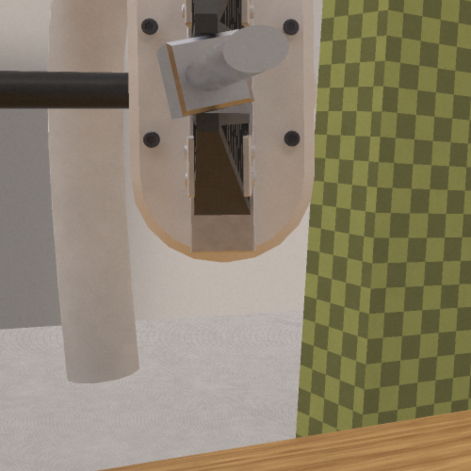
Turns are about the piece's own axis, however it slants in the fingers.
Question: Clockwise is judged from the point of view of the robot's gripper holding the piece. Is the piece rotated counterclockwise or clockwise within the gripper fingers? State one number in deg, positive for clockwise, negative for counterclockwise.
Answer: 12

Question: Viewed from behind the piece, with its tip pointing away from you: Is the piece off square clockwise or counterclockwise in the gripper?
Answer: clockwise

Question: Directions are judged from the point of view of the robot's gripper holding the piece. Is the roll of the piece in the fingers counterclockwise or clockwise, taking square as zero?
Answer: clockwise
